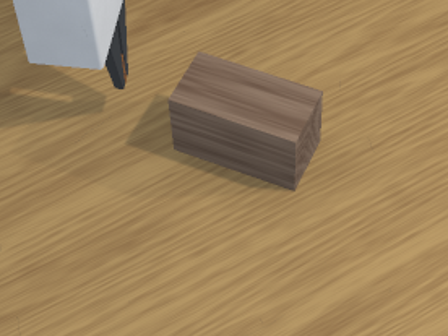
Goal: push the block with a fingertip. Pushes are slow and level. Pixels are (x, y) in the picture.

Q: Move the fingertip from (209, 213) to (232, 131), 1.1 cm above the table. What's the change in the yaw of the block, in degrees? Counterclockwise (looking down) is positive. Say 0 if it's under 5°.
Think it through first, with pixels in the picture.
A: In the picture, it goes mostly up.
The center of mass is at (246, 121). Projected to the push's height, it's at (247, 134).
The push's line passes left of the center of mass.
Pushing up, left of the center of mass, turns it clockwise.
Answer: -35
